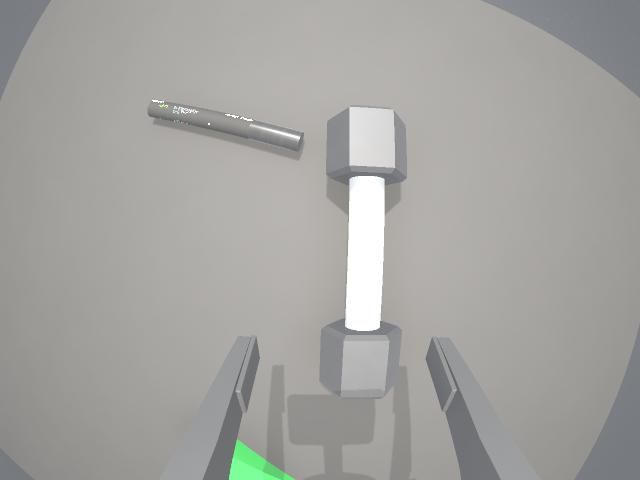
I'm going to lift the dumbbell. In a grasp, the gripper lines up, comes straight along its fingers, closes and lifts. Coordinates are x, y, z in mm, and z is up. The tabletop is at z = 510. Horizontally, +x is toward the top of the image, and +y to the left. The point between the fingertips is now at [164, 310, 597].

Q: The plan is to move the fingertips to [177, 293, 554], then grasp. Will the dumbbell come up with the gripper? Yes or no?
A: No

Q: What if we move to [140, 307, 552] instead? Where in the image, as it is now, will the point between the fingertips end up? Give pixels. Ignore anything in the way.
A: [344, 361]

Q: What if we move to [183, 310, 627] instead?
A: [350, 329]

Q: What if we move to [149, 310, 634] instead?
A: [349, 415]

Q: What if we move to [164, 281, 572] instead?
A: [392, 334]

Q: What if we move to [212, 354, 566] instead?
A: [265, 249]

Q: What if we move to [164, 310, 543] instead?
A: [339, 322]

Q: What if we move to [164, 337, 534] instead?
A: [300, 318]

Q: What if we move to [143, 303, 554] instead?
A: [350, 358]
